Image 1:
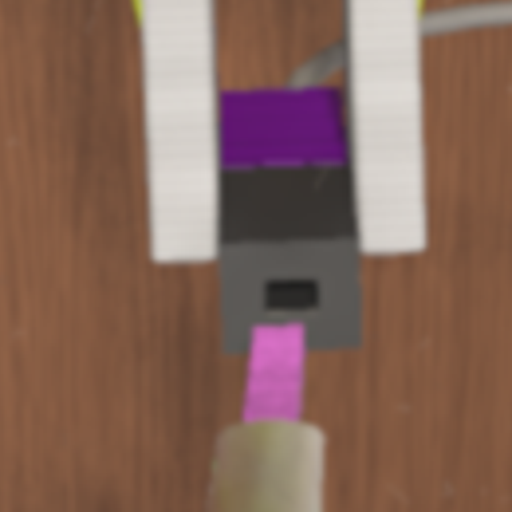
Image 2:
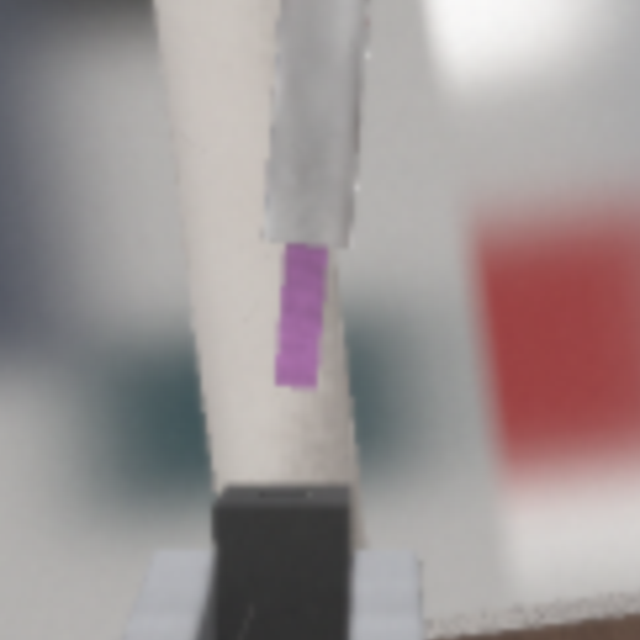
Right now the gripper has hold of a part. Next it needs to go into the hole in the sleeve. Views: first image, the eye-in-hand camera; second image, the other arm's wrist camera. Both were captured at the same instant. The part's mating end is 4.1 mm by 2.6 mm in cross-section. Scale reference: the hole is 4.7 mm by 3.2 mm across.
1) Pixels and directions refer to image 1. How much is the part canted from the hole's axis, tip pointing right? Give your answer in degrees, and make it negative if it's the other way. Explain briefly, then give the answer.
Tip at x=280, y=338
10 mm back along its center line: x=272, y=410
If it were straight, that would be at x=282, y=410
The difference has a component of 10.0 px left
At about 12.46 px/mm, that's 10.0 / 12.46 = 0.8 mm
Its back end leans asin(0.8 / 10) = 5° that way, so its tip points right
Answer: 5
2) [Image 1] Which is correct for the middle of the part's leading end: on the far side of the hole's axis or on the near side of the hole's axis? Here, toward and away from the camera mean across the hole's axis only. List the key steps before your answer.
Image 1: tip at x=280, y=338, hole at x=291, y=296
Image 2: tip at x=295, y=386, hole at x=285, y=494
Let g be the gap along the axis, d the offset away from image 1's camera, and s the offset to the right in image 1
s ≈ -1.2 mm
In image 1 it looks 3.4 mm out along the axis: 0.53 g + 0.85 d + 0.01 s = 3.4
In image 2 it looks 10.2 mm out along the axis: 0.98 g + 0.18 d + 0.01 s = 10.2
Solving: g = 10.9 mm, d = -2.8 mm
Answer: near side
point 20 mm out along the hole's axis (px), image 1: x=298, y=432
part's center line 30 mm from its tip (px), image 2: x=320, y=70
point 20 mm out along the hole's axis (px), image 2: x=284, y=291
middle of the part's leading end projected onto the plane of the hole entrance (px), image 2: x=296, y=499
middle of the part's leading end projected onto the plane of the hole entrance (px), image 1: x=277, y=270
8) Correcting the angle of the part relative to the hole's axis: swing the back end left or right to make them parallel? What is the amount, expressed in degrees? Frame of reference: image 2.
left, 5 degrees
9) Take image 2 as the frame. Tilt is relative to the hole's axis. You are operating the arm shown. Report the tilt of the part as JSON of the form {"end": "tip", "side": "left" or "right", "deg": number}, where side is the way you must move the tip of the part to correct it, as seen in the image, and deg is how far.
{"end": "tip", "side": "right", "deg": 5}
